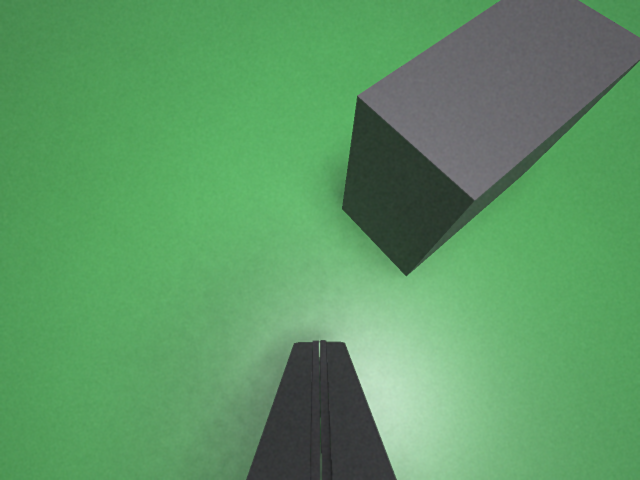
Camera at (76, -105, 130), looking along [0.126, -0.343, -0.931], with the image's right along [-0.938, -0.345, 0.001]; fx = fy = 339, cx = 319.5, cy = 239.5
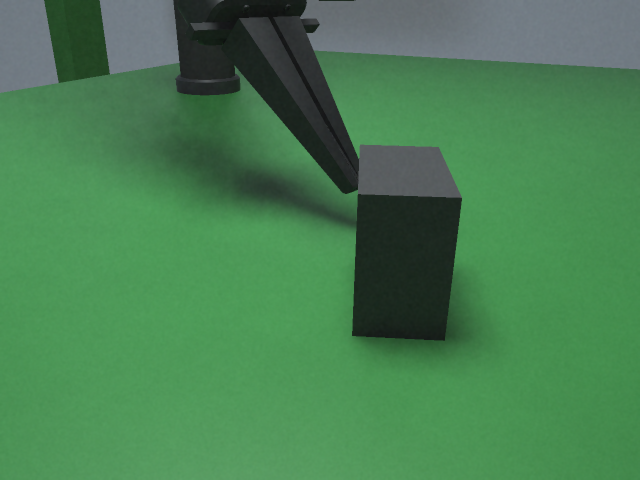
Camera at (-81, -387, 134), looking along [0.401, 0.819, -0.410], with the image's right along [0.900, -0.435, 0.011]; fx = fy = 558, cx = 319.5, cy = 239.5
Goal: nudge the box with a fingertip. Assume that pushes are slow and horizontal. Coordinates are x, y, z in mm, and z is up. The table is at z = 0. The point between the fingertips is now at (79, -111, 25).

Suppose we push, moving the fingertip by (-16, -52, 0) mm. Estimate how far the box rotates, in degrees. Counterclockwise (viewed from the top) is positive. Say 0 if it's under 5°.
0
